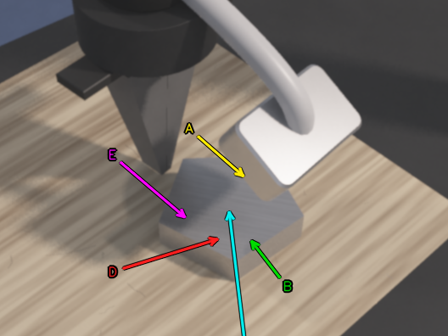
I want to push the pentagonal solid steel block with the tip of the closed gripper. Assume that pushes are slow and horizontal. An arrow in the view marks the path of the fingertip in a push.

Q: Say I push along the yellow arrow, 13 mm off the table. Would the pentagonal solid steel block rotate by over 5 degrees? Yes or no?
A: Yes
